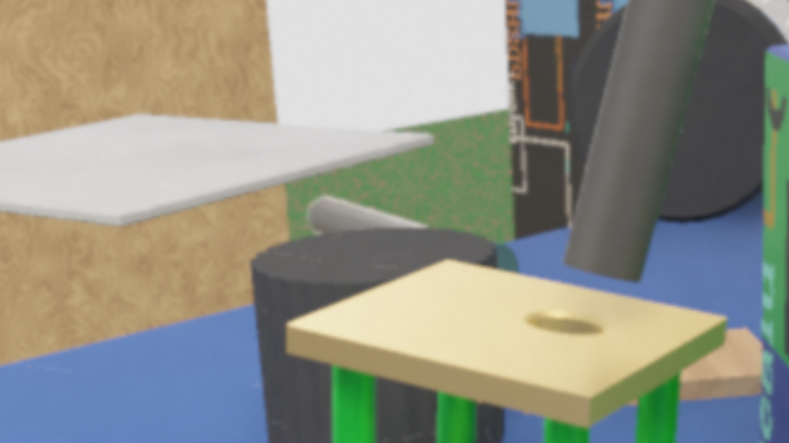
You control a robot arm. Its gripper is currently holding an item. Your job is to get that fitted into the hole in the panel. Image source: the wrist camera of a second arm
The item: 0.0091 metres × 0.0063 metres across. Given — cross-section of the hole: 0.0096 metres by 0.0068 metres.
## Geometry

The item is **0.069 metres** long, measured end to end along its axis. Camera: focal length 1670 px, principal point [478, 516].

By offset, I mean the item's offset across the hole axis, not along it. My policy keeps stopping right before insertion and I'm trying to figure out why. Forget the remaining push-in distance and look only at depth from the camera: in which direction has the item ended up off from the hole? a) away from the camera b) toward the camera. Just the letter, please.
b
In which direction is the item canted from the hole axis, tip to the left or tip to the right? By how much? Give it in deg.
11 deg left
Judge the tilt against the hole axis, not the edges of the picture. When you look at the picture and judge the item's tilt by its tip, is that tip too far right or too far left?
The tip is too far left.
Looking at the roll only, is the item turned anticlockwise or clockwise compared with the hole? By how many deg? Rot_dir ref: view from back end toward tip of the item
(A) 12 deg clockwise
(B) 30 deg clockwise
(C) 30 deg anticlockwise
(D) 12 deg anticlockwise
C
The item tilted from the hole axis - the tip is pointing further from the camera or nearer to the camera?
Nearer
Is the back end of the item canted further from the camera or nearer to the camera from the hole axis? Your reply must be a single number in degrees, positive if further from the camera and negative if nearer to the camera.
9
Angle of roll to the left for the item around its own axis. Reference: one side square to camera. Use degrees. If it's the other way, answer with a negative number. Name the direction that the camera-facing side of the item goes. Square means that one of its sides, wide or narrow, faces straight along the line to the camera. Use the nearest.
-5
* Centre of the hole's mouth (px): [566, 322]
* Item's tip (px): [601, 273]
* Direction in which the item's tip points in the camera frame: [-0.23, 0.94, 0.27]
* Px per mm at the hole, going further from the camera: 2.7
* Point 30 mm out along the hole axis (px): [579, 56]
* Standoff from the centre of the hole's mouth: 6.6 mm
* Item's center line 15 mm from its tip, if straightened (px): [609, 139]
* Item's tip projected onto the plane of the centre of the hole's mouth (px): [598, 329]
